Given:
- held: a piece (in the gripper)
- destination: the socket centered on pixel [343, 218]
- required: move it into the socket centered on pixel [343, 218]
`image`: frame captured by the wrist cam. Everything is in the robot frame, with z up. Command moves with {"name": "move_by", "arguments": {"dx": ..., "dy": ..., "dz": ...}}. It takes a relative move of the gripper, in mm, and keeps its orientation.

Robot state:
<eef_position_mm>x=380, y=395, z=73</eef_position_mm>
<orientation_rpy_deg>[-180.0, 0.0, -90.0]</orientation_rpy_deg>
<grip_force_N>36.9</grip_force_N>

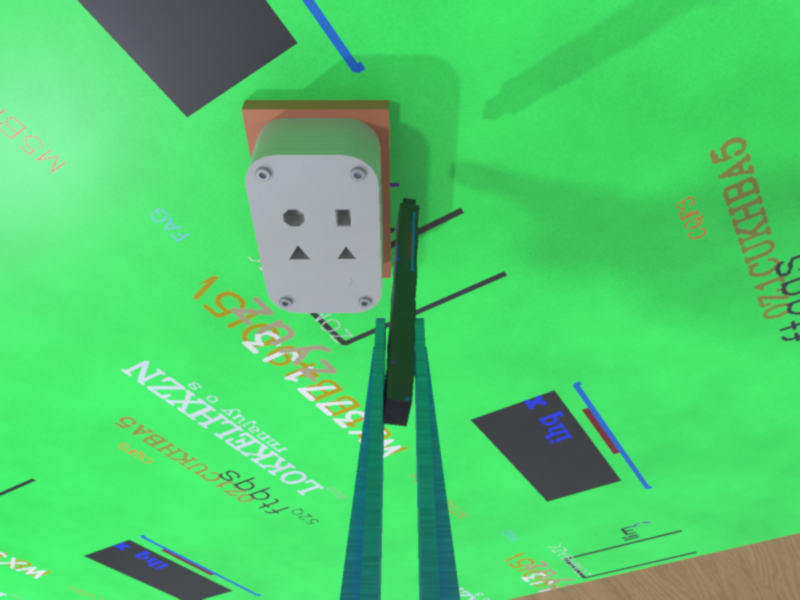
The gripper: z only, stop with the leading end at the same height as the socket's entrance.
{"name": "move_by", "arguments": {"dx": 0, "dy": 0, "dz": 0}}
